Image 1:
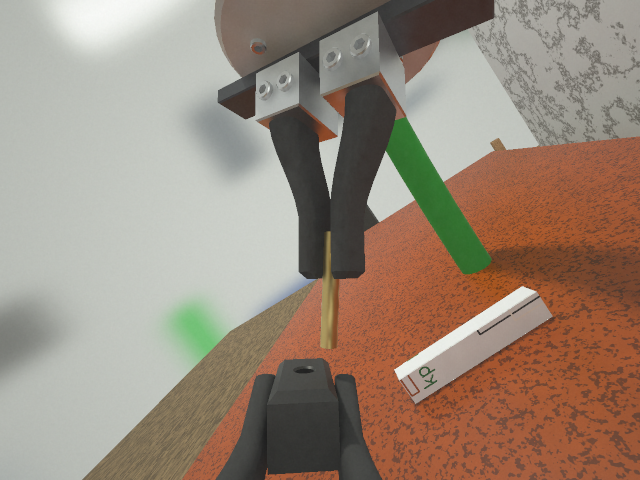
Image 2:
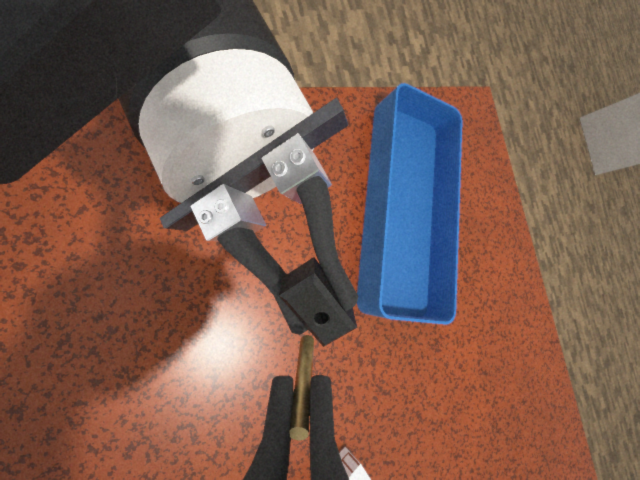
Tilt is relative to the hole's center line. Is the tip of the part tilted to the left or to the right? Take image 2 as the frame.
The tip is tilted to the right.
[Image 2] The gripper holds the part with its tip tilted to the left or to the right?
The tip is tilted to the right.
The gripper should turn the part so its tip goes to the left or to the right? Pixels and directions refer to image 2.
So the tip goes to the left.
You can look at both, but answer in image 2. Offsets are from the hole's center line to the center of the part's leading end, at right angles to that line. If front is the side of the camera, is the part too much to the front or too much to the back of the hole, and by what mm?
Too much to the back, 5 mm.
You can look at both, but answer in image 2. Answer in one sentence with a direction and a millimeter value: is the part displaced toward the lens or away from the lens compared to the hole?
It is displaced 5 mm away from the lens.
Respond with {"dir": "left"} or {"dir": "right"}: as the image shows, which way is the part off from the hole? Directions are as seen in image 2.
{"dir": "left"}
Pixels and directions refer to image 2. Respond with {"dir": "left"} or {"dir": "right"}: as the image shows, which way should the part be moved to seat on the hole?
{"dir": "right"}
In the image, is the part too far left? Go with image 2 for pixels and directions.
Yes
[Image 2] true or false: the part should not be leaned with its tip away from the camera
false
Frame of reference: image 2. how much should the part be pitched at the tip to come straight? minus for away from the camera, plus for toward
-2°
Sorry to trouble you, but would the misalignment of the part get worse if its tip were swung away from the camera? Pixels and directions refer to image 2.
No
